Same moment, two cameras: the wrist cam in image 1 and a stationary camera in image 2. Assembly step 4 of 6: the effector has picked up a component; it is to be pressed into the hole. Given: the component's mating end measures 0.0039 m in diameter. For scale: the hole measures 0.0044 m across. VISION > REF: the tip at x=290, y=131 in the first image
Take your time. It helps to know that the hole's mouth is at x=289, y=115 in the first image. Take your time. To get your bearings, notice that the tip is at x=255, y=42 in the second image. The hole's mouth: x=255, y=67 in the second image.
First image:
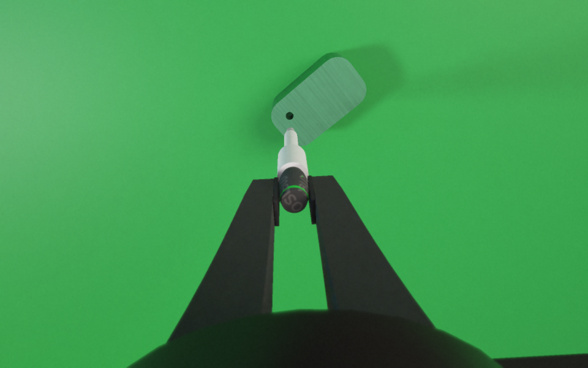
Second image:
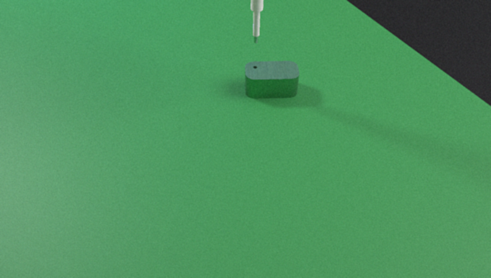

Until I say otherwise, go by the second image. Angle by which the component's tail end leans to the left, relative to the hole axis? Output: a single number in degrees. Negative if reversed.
0

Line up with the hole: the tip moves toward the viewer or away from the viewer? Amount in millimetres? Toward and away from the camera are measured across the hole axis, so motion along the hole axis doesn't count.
0.0 mm

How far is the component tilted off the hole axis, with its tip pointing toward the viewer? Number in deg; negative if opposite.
0
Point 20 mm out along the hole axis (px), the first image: x=290, y=126
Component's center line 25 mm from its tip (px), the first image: x=291, y=148
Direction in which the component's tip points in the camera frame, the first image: [-0.03, -0.41, 0.91]
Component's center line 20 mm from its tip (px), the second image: x=256, y=23
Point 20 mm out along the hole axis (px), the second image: x=255, y=50
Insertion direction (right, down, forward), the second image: [-0.01, 0.72, 0.70]
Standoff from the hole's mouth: 28.7 mm
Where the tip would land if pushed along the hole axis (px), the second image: x=255, y=67
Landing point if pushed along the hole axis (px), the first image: x=289, y=115
